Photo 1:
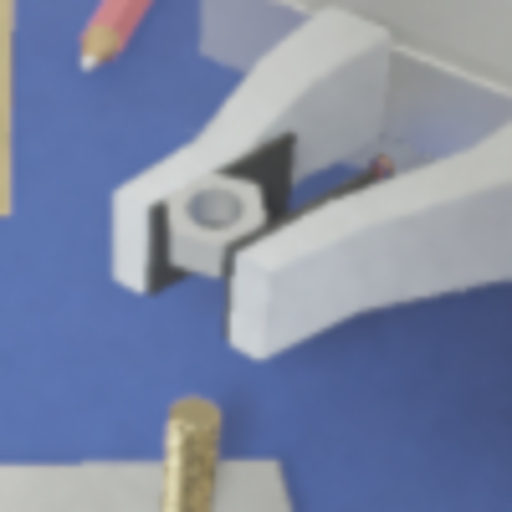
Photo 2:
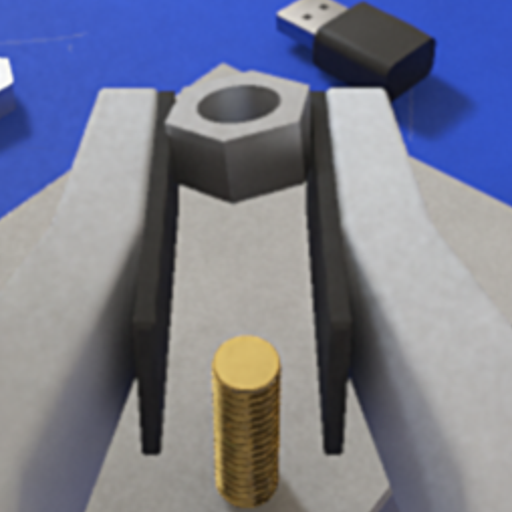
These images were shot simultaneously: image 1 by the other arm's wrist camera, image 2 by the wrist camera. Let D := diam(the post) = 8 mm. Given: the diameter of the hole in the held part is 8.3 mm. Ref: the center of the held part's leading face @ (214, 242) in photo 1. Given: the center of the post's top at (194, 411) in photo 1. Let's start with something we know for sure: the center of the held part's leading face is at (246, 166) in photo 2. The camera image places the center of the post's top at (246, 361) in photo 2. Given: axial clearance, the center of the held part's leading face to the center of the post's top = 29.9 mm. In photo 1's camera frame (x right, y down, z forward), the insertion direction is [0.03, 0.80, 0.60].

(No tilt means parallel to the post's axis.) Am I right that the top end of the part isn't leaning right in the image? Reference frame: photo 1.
Yes
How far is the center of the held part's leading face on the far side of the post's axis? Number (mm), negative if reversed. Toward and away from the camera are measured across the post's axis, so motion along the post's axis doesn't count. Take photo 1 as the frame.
1.0
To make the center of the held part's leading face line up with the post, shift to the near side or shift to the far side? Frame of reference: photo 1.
Near side
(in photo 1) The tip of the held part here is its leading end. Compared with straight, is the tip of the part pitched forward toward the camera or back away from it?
The tip is pitched back away from the camera.
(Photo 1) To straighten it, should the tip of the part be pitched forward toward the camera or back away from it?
The tip should be pitched forward toward the camera.
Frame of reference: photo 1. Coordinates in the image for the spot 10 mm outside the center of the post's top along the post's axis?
(199, 358)
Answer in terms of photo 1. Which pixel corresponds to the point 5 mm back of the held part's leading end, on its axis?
(214, 217)
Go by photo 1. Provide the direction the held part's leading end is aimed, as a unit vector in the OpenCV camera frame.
[0.13, 0.65, 0.75]
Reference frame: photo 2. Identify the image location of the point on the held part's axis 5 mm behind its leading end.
(240, 120)
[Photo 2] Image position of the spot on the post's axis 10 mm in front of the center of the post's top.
(246, 299)
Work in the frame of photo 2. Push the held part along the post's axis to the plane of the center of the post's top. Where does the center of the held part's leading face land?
(247, 370)
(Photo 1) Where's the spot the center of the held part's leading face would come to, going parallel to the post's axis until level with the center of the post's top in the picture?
(199, 408)
